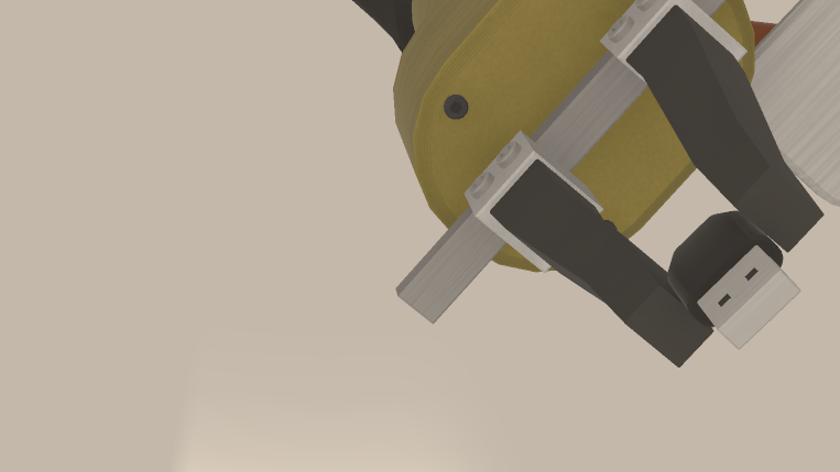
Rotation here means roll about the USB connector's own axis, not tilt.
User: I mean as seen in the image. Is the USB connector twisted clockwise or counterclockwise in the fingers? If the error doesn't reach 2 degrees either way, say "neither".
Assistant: Clockwise
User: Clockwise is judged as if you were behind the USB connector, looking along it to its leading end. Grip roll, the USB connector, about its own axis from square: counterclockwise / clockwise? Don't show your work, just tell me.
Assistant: Counterclockwise
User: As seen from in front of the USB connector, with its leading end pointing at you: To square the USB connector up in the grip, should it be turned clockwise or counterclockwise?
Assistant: Counterclockwise
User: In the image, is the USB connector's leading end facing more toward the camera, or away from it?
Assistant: Toward
